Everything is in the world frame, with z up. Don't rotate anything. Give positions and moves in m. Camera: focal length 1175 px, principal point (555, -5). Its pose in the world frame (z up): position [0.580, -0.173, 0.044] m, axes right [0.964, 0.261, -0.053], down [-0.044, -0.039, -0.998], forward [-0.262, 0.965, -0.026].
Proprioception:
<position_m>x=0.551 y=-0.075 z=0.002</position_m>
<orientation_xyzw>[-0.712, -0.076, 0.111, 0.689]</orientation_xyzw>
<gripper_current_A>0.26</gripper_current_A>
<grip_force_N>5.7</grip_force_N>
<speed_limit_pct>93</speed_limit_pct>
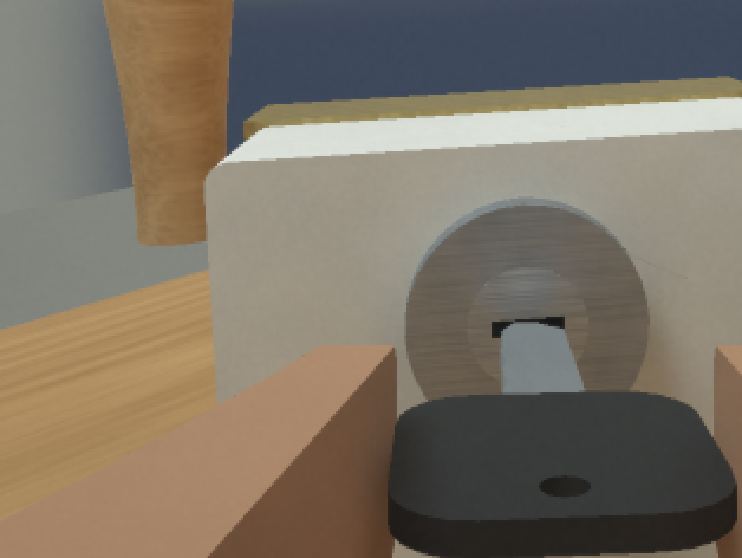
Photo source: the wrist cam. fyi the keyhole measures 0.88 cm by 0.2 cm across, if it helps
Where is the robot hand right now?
x=0.551 y=-0.075 z=0.002
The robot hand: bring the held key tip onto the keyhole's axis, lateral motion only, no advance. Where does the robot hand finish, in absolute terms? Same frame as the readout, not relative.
x=0.551 y=-0.075 z=0.002
